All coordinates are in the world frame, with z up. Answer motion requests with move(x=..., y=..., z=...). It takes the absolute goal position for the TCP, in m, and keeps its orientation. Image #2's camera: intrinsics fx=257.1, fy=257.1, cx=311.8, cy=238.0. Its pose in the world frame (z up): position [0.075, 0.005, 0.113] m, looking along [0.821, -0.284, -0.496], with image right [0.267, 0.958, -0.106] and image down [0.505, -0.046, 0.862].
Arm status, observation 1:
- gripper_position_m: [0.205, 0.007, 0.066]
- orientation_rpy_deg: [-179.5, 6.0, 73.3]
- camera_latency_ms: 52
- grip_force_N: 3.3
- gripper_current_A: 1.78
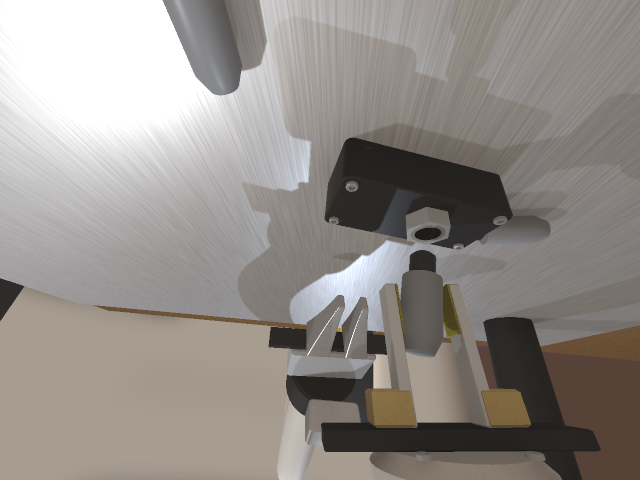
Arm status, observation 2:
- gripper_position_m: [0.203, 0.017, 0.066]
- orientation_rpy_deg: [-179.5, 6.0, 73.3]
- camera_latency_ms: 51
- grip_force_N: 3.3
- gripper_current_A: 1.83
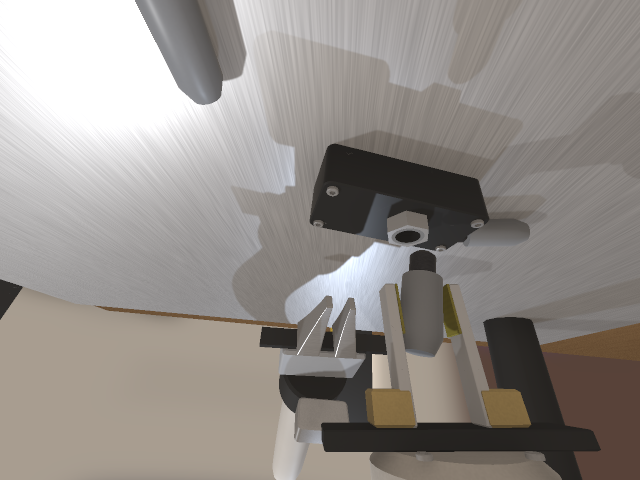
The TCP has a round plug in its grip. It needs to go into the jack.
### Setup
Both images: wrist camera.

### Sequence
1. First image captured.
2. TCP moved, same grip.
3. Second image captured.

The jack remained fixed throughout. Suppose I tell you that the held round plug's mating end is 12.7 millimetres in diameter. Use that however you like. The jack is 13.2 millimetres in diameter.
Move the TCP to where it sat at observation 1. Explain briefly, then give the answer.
Now at [0.203, 0.017, 0.066]
Move by [0.002, -0.010, 0.000]
x: 0.203 + 0.002 = 0.205
y: 0.017 - 0.010 = 0.007
z: 0.066 + 0.000 = 0.066
Answer: move(x=0.205, y=0.007, z=0.066)

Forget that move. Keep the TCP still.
move(x=0.203, y=0.017, z=0.066)
